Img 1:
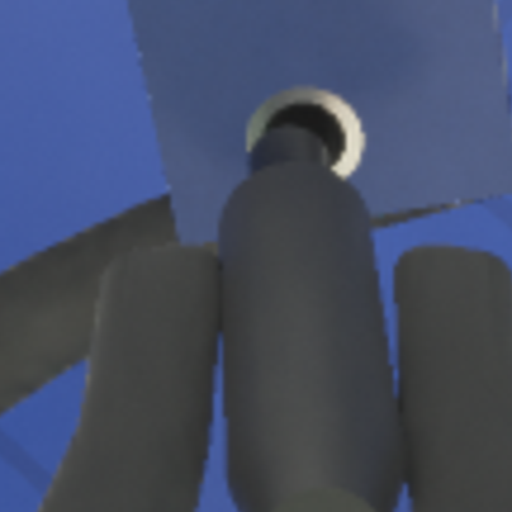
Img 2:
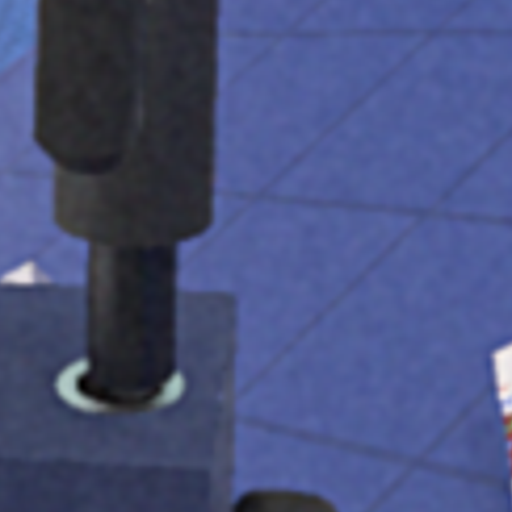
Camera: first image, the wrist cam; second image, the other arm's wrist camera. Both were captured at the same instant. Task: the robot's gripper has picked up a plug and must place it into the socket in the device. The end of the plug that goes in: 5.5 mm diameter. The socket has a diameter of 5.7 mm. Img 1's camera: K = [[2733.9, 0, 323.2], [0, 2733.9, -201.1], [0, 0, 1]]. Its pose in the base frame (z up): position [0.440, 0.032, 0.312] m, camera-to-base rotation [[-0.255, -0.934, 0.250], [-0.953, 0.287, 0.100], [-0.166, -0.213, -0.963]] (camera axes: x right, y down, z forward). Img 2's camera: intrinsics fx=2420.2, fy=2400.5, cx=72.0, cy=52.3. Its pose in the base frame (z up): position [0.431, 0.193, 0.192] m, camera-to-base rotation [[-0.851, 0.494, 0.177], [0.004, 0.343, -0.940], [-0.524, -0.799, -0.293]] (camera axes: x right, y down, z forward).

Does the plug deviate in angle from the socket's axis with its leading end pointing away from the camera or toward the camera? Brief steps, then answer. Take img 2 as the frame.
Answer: Leading end at (130, 384)
10 mm back along its center line: (132, 233)
If it were straight, that would be at (130, 237)
The difference has a component of 4.0 px away from the camera
At about 6.82 px/mm, that's 4.0 / 6.82 = 0.6 mm
Its back end leans asin(0.6 / 10) = 3° that way, so its leading end points toward the camera
Answer: toward
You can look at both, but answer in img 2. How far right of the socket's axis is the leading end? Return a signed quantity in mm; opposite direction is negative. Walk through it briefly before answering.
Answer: Leading end at (130, 384), socket at (120, 384)
Gap along the axis ≈ 0.7 mm
Pushed straight in, it lands at (130, 394)
Its miss has a component of 10.4 px right
Scale that way ≈ 16.17 px/mm
Offset = 10.4 / 16.17 = 0.6 mm
Answer: 0.6
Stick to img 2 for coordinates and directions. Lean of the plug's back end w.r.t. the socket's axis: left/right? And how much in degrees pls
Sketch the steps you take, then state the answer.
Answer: Leading end at (130, 384)
10 mm back along its center line: (132, 233)
If it were straight, that would be at (130, 237)
The difference has a component of 2.1 px right
At about 16.61 px/mm, that's 2.1 / 16.61 = 0.1 mm
Its back end leans asin(0.1 / 10) = 1° that way, so its leading end points left
Answer: 1 degree right
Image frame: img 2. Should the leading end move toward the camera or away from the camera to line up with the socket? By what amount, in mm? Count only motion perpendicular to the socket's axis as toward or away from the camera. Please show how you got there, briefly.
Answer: Img 2: leading end at (130, 384), socket at (120, 384)
Img 1: leading end at (288, 158), socket at (304, 140)
Let g be the gap along the axis, d the offset away from img 2's camera, and s the offset to the right in img 2
s ≈ 0.6 mm
In img 2 it looks 0.0 mm out along the axis: 0.88 g + 0.47 d = 0.0
In img 1 it looks -1.1 mm across the axis (right is positive): 0.95 d + 0.32 s = -1.1
Solving: g = 0.7 mm, d = -1.4 mm
Answer: 1.4 mm away
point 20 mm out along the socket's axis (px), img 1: (299, 279)
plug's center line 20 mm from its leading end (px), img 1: (300, 298)
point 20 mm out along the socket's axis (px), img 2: (120, 86)
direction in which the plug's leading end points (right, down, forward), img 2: [-0.01, 0.96, 0.29]
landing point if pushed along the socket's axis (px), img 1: (288, 153)
